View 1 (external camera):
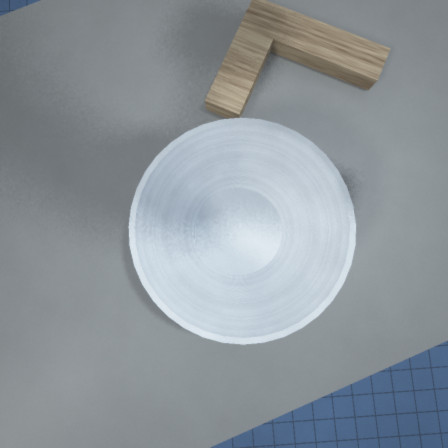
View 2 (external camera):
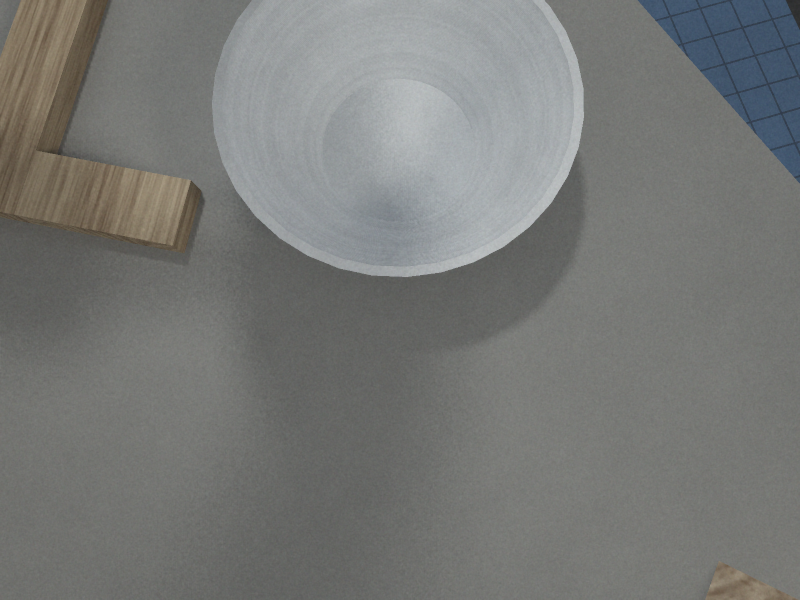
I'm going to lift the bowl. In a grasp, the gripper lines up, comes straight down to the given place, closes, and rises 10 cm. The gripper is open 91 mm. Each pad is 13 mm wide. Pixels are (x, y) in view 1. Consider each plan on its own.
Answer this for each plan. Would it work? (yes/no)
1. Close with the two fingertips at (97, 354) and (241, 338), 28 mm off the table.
no
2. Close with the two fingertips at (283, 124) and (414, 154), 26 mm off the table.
no
